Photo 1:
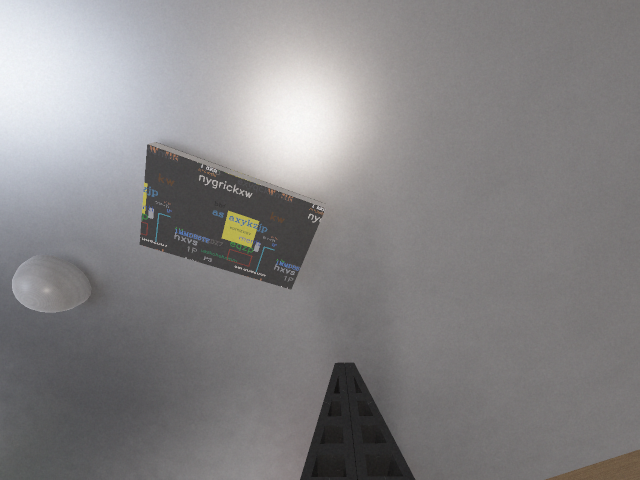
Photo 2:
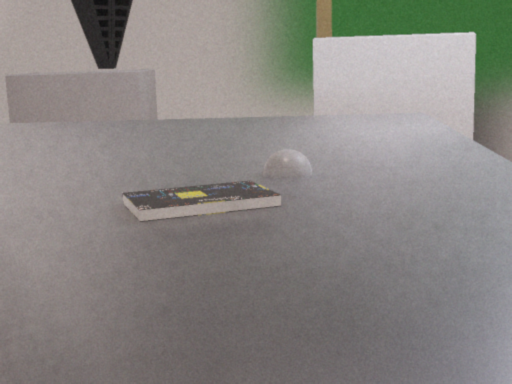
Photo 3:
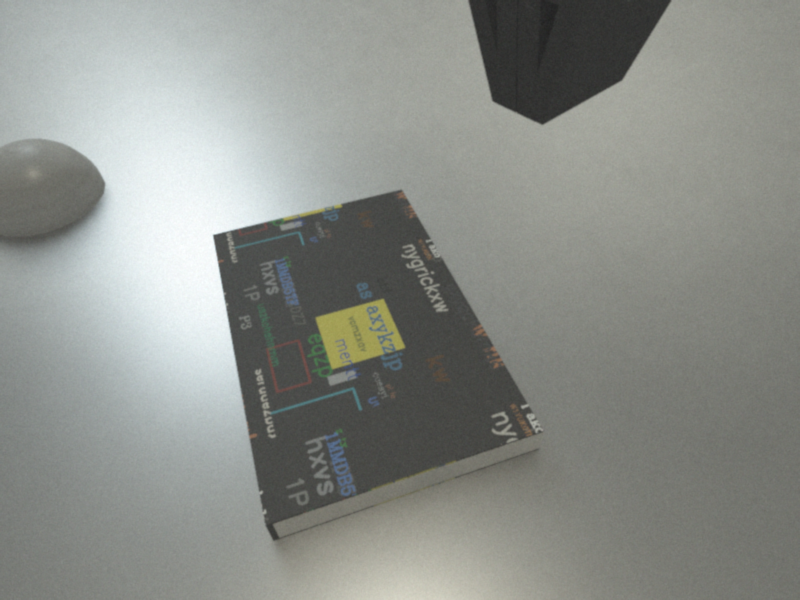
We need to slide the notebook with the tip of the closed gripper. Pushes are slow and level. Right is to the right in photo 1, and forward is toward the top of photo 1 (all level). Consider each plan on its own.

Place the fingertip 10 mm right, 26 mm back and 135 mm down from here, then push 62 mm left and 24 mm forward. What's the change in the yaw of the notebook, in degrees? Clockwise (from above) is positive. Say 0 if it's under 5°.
0

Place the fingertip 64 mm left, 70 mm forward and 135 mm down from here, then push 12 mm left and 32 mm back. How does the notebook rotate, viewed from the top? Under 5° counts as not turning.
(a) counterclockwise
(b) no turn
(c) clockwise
b

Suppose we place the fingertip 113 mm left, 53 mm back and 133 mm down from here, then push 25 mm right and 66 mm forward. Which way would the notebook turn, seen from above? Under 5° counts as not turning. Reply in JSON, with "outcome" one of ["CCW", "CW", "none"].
{"outcome": "none"}

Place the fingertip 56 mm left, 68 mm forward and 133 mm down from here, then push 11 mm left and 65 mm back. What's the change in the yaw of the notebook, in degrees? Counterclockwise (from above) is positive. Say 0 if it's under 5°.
-28

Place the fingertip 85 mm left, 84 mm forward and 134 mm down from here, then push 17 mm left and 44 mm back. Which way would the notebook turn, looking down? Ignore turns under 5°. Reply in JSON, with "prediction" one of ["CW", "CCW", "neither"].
{"prediction": "CCW"}

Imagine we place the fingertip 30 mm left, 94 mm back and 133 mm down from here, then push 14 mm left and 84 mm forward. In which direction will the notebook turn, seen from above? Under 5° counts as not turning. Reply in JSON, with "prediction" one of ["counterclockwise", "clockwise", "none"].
{"prediction": "counterclockwise"}

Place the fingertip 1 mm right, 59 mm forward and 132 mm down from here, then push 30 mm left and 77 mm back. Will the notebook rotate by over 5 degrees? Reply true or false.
true

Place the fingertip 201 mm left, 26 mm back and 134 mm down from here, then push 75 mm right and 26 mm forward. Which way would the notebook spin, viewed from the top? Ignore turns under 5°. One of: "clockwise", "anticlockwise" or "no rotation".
clockwise

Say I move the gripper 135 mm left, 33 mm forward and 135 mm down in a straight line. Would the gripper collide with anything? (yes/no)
yes

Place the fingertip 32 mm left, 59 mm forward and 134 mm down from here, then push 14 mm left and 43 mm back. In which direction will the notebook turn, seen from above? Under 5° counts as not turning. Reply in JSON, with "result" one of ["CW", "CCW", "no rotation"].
{"result": "CW"}

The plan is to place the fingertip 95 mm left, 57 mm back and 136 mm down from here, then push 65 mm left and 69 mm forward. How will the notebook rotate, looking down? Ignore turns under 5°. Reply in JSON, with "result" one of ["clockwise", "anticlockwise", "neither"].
{"result": "clockwise"}

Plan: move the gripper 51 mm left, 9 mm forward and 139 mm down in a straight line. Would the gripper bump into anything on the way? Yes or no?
Yes

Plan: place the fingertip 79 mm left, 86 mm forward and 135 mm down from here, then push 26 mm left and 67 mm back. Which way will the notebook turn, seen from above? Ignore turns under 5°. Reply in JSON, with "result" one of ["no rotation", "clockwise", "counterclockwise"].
{"result": "counterclockwise"}

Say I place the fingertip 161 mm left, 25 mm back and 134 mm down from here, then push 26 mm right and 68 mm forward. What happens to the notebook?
It slides, and turns clockwise by about 35° (seen from above).

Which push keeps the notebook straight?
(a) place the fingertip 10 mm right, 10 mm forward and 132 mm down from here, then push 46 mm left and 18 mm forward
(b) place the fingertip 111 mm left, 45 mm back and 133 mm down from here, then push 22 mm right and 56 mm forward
(b)
